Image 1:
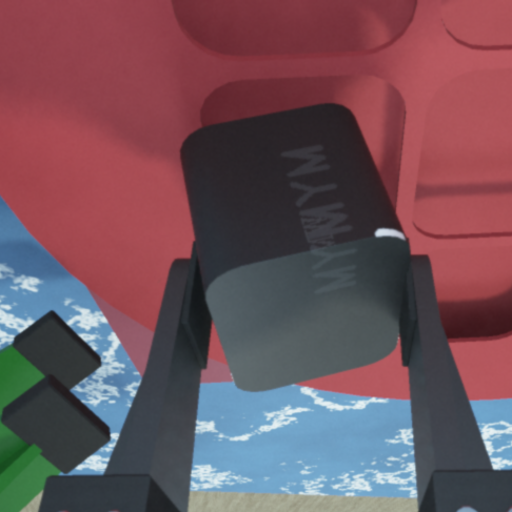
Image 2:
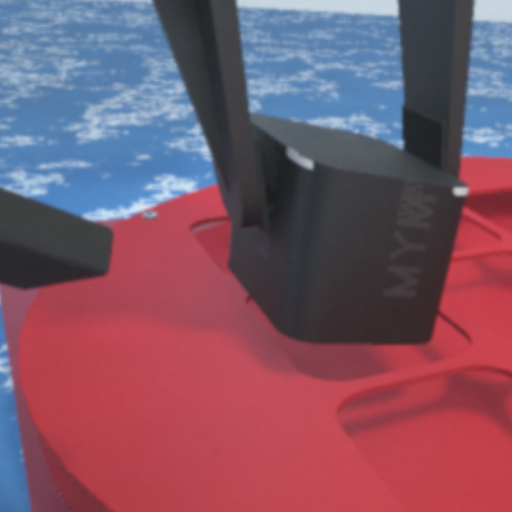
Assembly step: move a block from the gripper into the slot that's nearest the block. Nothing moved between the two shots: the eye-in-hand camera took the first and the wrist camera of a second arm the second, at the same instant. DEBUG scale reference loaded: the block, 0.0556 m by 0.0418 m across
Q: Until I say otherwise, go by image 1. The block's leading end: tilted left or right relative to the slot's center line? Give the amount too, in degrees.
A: left, 12°

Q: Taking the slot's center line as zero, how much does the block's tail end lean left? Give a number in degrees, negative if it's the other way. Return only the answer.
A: -12

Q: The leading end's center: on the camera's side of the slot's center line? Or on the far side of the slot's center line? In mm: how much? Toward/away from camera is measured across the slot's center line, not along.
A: far side, 1 mm

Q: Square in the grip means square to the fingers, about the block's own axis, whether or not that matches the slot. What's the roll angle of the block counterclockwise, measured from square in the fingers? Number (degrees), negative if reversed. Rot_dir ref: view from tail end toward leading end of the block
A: 0

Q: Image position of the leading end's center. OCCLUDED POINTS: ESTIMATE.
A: (277, 196)

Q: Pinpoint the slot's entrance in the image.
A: (307, 174)

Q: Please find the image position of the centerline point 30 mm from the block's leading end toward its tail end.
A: (304, 291)

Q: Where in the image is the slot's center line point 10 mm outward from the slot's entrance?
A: (308, 203)

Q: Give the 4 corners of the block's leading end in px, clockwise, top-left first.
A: (172, 131), (357, 96), (354, 243), (215, 275)

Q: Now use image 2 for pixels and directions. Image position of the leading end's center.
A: (327, 300)

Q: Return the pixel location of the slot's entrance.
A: (355, 318)

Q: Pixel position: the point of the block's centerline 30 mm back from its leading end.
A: (346, 187)

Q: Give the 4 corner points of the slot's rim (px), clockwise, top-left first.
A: (235, 290), (386, 267), (488, 349), (312, 389)

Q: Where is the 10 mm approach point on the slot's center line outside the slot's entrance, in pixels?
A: (354, 284)

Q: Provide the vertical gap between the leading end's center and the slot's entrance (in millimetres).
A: 7 mm

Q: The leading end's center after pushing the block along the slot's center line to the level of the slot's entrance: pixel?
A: (329, 324)

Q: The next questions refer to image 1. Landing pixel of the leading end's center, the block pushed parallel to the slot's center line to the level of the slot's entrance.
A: (277, 176)
